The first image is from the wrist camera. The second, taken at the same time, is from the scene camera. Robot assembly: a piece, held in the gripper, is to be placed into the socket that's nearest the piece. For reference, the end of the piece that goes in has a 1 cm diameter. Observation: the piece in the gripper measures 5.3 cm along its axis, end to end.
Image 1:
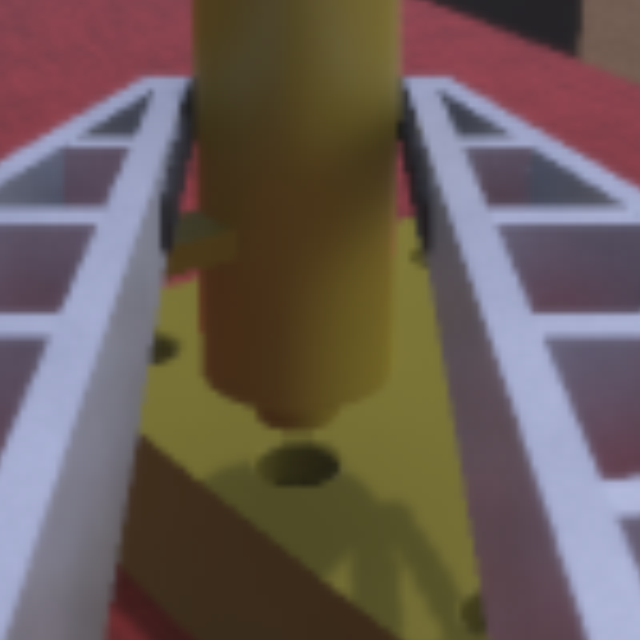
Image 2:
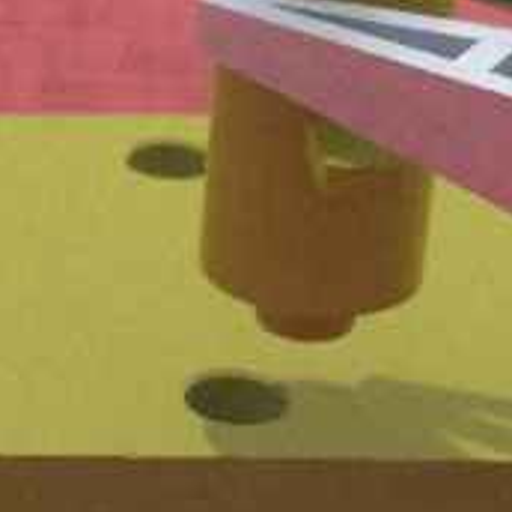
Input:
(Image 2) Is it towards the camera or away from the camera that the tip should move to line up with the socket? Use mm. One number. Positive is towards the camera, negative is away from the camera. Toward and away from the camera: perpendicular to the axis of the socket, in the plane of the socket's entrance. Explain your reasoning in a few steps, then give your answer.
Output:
Image 2: tip at x=304, y=319, socket at x=235, y=396
Image 1: tip at x=296, y=411, socket at x=297, y=462
Let g be the gap along the axis, d the offset away from image 2's camera, and s the offset to the right in image 2
s ≈ 6.0 mm
In image 2 it looks 8.2 mm out along the axis: 0.87 g + 0.49 d - 0.01 s = 8.2
In image 1 it looks -0.1 mm across the axis (right is positive): 0.91 d + 0.42 s = -0.1
Solving: g = 11.1 mm, d = -2.9 mm
=> -2.9

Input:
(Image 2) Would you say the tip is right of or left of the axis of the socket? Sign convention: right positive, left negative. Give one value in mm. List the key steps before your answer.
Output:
Tip at x=304, y=319, socket at x=235, y=396
Gap along the axis ≈ 11.1 mm
Pushed straight in, it lands at x=294, y=416
Its miss has a component of 60.5 px right
Scale that way ≈ 10.15 px/mm
Offset = 60.5 / 10.15 = 6.0 mm
=> 6.0

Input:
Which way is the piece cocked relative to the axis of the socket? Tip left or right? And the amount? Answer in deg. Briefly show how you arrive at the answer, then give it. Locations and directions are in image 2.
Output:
Tip at x=304, y=319
20 mm back along its center line: x=323, y=135
If it were straight, that would be at x=323, y=135
The difference has a component of 0.0 px left
At about 10.72 px/mm, that's 0.0 / 10.72 = 0.0 mm
Its back end leans asin(0.0 / 20) = 0° that way
=> 0°
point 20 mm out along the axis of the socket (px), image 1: x=297, y=316
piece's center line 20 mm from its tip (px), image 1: x=296, y=252
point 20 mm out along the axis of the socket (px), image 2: x=252, y=220
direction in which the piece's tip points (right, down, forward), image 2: [0.03, 0.89, 0.46]
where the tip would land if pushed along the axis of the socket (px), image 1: x=296, y=491
